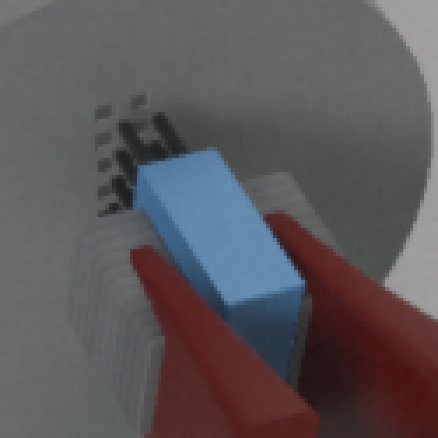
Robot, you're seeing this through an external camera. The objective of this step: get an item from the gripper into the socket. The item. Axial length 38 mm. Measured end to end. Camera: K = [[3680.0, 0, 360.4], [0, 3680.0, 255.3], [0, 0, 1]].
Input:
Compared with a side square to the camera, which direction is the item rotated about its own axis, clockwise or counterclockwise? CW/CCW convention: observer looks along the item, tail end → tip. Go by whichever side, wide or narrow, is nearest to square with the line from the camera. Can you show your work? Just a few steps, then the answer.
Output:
Across its tip, its midline runs from [110, 181] to [154, 170]
Square to the camera, that would run from [112, 189] to [153, 163]
So it's rolled about 28° clockwise
So: Clockwise
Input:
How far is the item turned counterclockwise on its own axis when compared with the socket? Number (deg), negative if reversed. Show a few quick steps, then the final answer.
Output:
Across its tip, its midline runs from [110, 181] to [154, 170]
Matched to the socket, that would run from [110, 183] to [154, 168]
So it's rolled about 6° clockwise
So: -6
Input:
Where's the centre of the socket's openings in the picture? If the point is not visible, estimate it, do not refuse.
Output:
[124, 160]
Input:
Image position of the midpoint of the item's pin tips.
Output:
[132, 176]
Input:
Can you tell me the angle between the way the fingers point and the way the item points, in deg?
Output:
0
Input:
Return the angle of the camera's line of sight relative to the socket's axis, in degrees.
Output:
50
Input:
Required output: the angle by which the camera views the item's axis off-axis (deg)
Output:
51
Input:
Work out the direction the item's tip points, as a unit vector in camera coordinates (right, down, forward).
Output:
[-0.45, -0.66, 0.59]
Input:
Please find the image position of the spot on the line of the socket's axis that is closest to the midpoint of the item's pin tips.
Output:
[133, 175]
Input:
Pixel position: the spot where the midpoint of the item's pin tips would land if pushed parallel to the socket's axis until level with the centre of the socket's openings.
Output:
[122, 160]
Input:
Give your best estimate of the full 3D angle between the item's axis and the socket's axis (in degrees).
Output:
0
